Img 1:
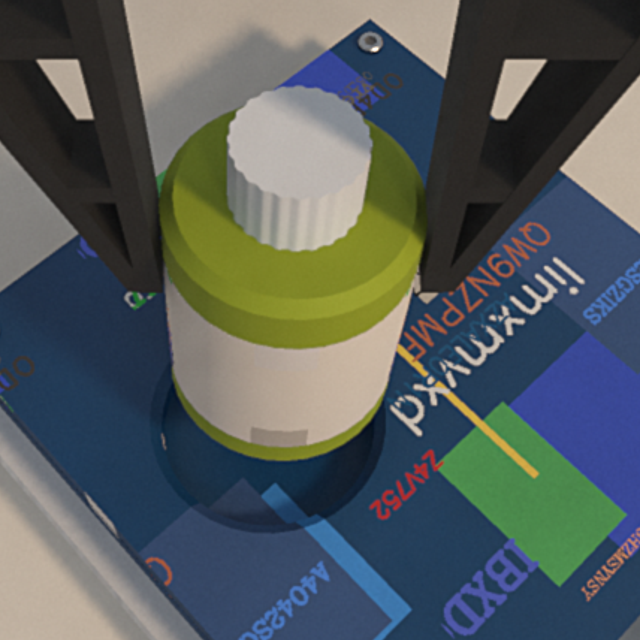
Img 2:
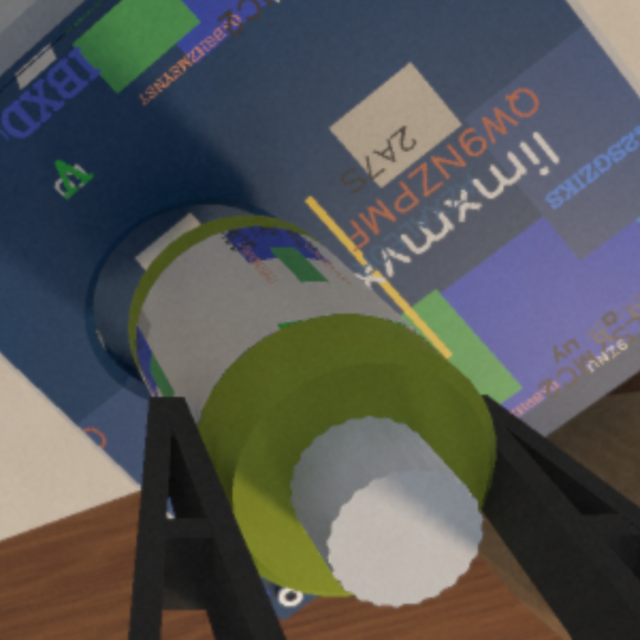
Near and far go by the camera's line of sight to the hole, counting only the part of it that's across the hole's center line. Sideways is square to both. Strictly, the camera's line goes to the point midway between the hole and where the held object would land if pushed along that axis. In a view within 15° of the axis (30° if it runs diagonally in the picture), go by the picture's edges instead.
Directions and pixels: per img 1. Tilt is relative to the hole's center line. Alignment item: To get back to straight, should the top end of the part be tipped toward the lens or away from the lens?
The top end should be tipped 3° toward the lens.
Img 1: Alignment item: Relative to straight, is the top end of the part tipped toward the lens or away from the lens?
The top end is tipped 3° away from the lens.
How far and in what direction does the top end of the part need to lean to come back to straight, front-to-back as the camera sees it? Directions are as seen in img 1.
3° toward the camera
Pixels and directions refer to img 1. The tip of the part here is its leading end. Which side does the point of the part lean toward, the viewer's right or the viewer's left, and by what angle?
The viewer's left, 2°
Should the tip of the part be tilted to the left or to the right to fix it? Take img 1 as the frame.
The tip should be tilted to the right.
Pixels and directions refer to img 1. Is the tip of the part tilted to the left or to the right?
The tip is tilted to the left.
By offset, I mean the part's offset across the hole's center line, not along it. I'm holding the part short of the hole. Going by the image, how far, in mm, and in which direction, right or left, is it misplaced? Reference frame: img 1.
2 mm, right
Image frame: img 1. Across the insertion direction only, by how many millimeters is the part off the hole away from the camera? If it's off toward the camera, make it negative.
+5 mm
